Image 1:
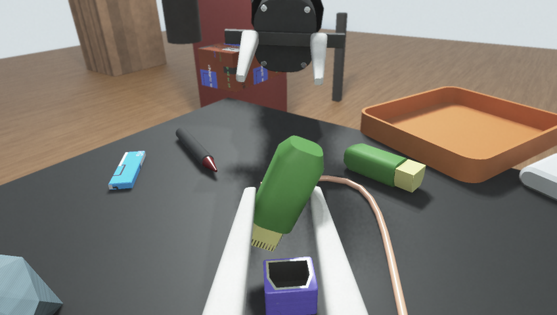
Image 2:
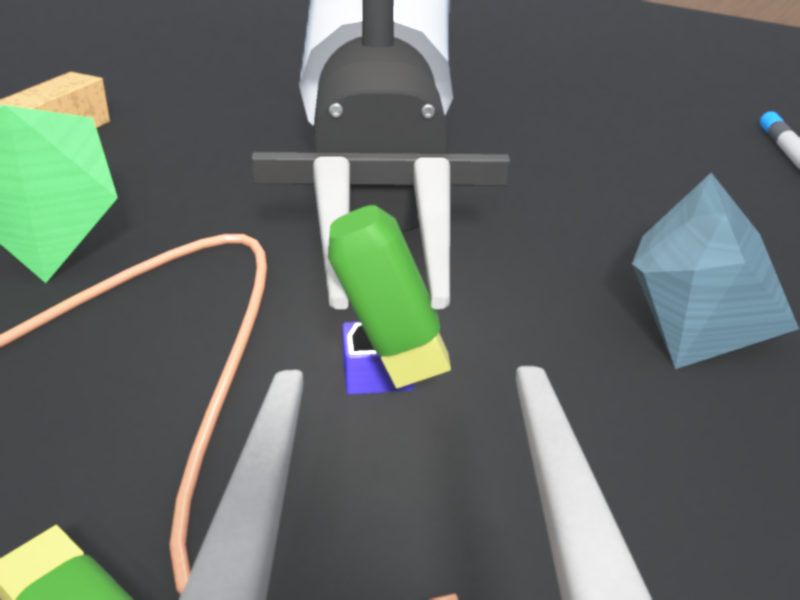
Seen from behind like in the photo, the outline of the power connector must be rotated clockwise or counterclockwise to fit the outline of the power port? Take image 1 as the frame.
counterclockwise

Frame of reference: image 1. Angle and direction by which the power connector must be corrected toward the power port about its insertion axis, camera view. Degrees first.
4° counterclockwise

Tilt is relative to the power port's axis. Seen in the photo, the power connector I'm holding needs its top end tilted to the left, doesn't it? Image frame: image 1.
Yes

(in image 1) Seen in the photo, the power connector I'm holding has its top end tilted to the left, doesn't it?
No

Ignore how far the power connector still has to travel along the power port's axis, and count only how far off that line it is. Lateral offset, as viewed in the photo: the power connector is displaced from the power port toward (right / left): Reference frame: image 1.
Left

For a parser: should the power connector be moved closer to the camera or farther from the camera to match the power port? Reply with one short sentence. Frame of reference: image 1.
It should be moved closer to the camera.
